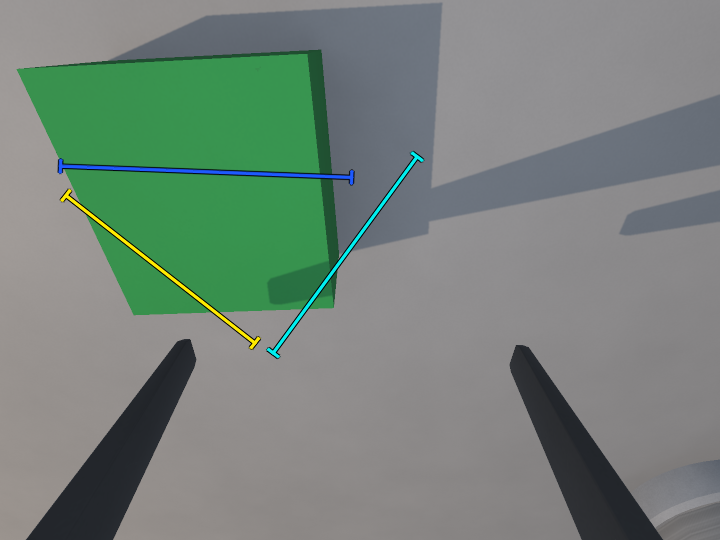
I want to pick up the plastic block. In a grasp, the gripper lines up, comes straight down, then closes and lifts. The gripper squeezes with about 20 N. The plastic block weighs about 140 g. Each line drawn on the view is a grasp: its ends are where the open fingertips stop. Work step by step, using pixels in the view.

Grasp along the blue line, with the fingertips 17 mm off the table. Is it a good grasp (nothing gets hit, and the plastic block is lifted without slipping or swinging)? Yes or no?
Open fingertips: (60, 166) and (351, 177)
Way in: clear.
The fingers overlap it by 17 mm from their tips.
Width at the pads: 65 mm
Once gripped, the pads press on it about 5° from head-on.
Weight: about 140 g
Center of mass: (223, 187), 5 mm horizontally from the middle of where it's gripped
The pads can hold that.
Answer: Yes
